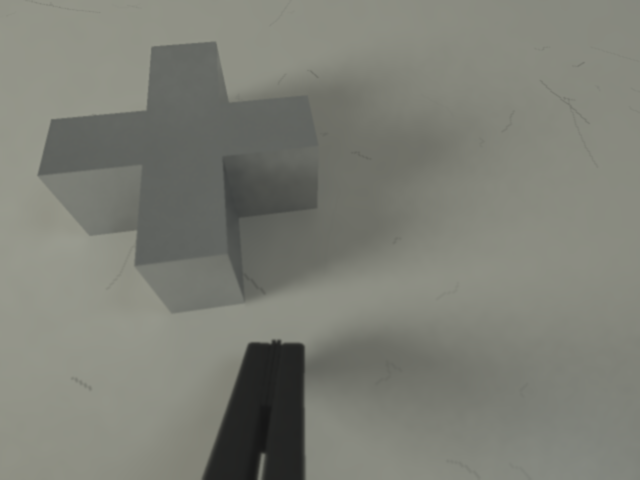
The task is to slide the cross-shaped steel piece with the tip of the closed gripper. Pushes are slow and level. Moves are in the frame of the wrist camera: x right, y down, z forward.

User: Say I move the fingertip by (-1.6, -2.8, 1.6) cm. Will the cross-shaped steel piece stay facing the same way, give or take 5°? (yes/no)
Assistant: yes

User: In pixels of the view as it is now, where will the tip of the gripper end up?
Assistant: (231, 258)

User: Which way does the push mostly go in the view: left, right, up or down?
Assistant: up

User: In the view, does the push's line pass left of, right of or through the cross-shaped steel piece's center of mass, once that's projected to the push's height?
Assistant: Through it

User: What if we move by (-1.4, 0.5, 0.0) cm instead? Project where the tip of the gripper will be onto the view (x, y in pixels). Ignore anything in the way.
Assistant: (226, 378)
